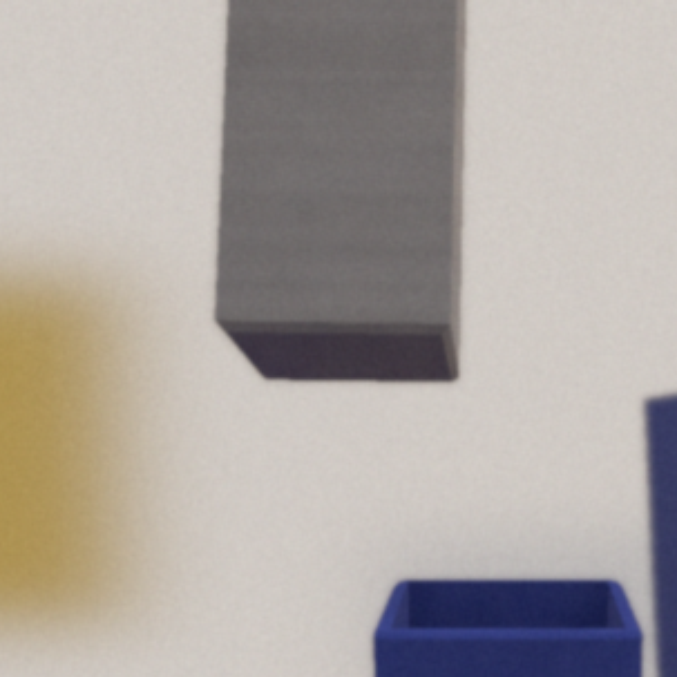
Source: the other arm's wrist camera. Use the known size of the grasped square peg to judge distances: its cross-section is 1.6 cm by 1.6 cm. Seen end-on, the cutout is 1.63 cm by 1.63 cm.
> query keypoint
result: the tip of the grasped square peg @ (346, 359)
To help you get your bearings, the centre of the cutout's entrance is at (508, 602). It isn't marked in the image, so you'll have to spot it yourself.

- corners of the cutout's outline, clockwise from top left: (408, 580), (607, 580), (625, 628), (390, 628)
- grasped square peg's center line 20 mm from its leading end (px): (354, 99)
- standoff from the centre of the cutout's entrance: 1.8 cm
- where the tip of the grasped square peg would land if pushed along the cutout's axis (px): (351, 601)
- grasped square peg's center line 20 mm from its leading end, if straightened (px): (341, 75)
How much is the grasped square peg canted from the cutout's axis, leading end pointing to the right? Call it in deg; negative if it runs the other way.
-2
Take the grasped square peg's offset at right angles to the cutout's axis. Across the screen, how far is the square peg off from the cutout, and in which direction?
12 mm to the left
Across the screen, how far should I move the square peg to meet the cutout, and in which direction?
12 mm to the right
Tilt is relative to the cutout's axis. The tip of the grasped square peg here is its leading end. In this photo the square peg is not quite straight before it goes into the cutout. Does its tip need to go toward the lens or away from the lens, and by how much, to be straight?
Away from the lens, 16°
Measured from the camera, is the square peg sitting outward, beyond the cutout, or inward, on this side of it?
Outward
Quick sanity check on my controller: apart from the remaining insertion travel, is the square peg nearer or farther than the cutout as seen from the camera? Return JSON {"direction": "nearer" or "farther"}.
{"direction": "farther"}
